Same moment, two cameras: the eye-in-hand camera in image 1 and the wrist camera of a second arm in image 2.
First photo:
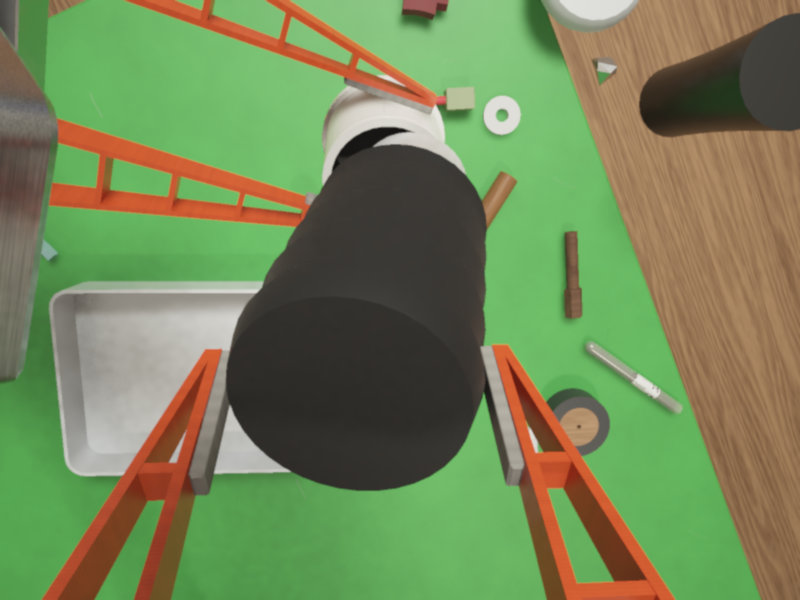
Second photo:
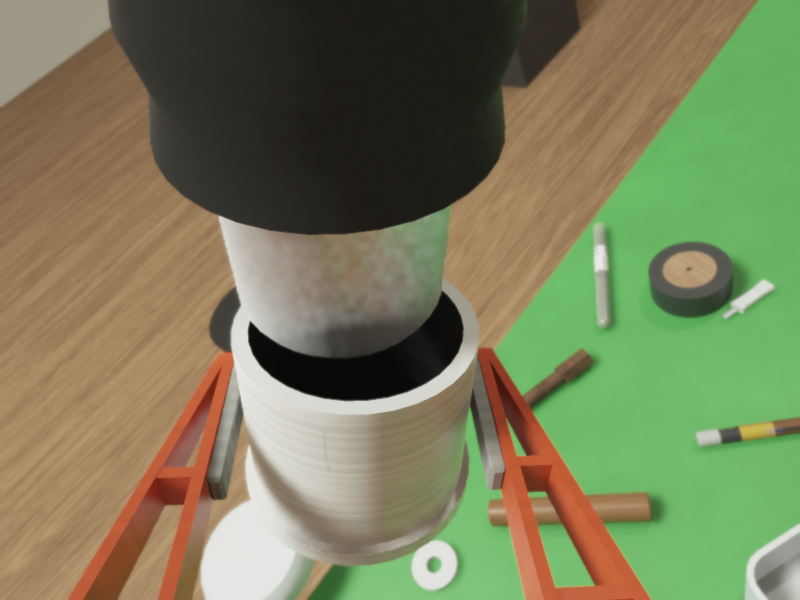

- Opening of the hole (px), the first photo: (387,181)
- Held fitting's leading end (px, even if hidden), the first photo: (412,186)
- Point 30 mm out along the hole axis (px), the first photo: (392,233)
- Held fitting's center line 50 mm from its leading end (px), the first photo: (387,268)
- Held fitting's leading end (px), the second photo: (341,281)
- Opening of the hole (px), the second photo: (356,323)
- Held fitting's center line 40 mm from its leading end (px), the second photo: (326,32)
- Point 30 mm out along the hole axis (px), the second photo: (353,135)
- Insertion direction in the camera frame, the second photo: [-0.03, 0.80, 0.60]
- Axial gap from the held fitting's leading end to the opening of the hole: 3.2 mm
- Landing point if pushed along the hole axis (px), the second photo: (342,297)
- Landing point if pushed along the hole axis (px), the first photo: (411,181)

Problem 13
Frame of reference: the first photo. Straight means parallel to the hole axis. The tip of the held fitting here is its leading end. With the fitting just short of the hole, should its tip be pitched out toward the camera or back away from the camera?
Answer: Out toward the camera

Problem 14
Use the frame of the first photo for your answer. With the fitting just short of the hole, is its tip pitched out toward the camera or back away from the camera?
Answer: Back away from the camera

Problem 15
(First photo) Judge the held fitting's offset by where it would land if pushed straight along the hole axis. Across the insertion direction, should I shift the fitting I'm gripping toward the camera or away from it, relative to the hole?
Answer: I should shift it toward the camera.

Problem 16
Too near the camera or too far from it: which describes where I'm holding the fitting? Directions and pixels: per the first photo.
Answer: Too far from it.

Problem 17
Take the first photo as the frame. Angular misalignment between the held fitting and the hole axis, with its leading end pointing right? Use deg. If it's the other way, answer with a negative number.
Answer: 10

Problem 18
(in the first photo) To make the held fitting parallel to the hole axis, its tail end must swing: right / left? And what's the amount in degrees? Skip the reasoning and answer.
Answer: Right, 10°
